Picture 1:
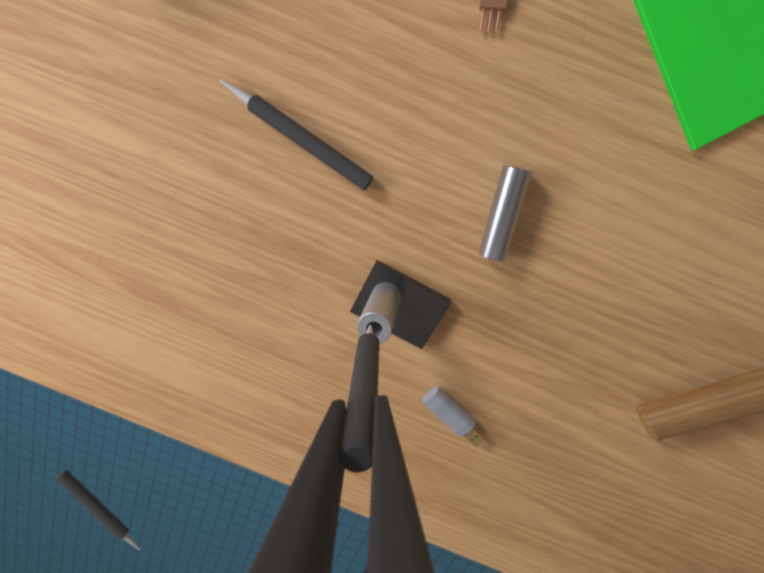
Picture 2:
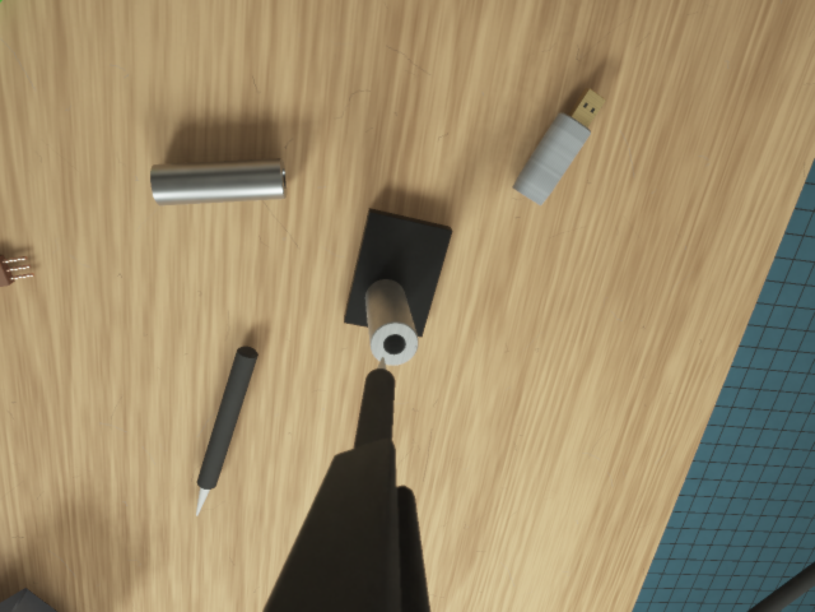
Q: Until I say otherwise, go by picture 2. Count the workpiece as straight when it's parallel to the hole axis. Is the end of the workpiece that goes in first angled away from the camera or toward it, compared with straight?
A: away
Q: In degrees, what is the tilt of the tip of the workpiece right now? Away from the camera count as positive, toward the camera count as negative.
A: +7.4°
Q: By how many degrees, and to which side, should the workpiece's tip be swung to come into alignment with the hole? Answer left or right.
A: 5.3 degrees, left
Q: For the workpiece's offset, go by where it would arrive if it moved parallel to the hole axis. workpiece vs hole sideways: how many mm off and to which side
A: 4.8 mm, left
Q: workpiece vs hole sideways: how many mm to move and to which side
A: 4.8 mm, right
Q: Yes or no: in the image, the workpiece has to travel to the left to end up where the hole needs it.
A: No
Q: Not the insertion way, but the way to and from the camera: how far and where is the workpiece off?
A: 0.9 mm too far from the camera
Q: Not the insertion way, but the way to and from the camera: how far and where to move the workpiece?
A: 0.9 mm closer to the camera
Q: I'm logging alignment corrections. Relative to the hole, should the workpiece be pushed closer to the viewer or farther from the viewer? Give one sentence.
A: It should be pushed closer to the viewer.
